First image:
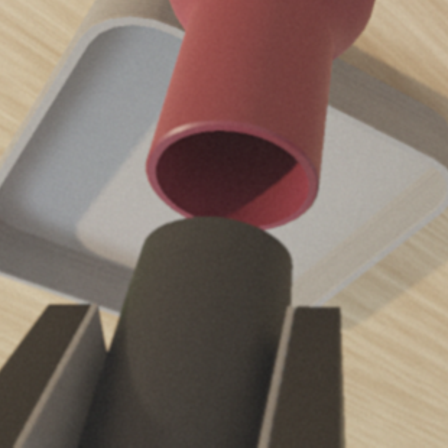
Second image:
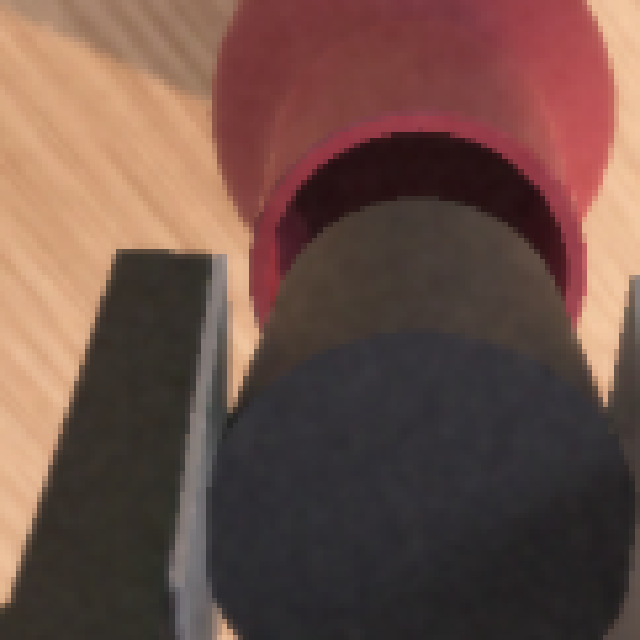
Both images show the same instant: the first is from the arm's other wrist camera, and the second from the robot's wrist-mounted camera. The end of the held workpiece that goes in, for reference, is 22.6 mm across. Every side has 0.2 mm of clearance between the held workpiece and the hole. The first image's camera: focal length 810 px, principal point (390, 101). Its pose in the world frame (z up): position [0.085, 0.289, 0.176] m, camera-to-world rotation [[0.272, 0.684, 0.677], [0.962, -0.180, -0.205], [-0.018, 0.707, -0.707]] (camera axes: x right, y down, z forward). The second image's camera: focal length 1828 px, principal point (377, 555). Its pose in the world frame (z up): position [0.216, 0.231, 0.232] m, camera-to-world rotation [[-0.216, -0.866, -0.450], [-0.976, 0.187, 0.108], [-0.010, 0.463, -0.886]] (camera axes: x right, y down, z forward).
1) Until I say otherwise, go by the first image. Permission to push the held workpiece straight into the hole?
Yes. It's lined up and straight, so guide it straight in.
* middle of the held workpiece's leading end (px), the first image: (218, 260)
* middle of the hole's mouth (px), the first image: (232, 182)
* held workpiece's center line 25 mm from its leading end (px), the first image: (185, 442)
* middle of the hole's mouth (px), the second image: (417, 280)
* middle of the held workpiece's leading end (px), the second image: (418, 344)
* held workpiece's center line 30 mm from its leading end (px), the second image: (419, 527)
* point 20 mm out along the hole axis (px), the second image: (420, 378)
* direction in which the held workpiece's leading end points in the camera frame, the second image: [0.02, -0.44, 0.90]
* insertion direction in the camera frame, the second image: [0.01, -0.46, 0.89]
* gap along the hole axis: 13.9 mm
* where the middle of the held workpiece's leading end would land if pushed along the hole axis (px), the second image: (416, 279)
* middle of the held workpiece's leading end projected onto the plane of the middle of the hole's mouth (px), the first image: (233, 182)
